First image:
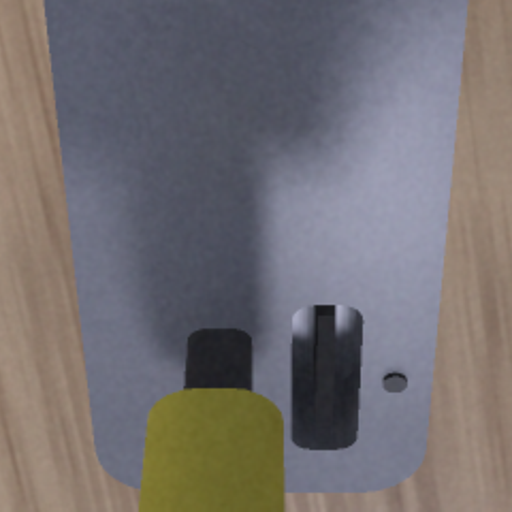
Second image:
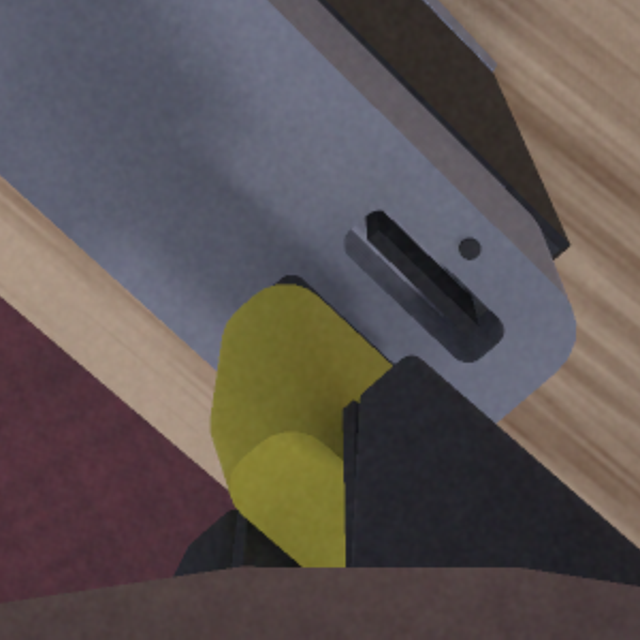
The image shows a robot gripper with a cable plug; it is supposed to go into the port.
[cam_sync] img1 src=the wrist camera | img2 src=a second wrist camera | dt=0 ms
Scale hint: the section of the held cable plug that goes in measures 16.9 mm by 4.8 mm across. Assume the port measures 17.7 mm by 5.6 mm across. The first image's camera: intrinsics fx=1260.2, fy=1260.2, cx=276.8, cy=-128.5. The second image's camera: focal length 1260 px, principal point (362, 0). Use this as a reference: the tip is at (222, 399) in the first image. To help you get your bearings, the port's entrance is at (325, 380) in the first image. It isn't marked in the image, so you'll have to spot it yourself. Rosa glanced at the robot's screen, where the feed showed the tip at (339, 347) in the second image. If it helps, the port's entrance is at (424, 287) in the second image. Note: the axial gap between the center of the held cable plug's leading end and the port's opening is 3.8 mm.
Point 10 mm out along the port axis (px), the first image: (330, 495)
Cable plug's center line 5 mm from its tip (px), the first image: (219, 458)
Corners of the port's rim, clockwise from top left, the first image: (292, 305), (364, 305), (356, 449), (290, 449)
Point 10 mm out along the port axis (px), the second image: (433, 342)
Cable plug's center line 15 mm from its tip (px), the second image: (342, 445)
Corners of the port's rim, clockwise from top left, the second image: (335, 243), (380, 202), (512, 331), (467, 370)
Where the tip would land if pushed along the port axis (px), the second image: (338, 326)
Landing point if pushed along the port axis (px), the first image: (223, 358)
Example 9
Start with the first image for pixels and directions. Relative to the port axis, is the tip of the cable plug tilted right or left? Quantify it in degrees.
0°
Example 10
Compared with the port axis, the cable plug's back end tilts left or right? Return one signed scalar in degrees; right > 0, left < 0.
0
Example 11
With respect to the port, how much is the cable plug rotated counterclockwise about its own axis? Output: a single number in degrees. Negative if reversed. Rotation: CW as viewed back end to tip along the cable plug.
0
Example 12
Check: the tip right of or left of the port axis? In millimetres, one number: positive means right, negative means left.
-8.2
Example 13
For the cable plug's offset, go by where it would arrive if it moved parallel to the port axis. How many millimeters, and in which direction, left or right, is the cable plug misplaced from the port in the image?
8.2 mm, left
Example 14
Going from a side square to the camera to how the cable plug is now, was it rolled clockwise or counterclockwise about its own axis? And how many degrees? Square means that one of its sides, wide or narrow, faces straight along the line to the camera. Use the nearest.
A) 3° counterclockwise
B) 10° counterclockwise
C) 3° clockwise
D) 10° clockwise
A
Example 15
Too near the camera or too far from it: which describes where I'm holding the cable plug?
Too near the camera.
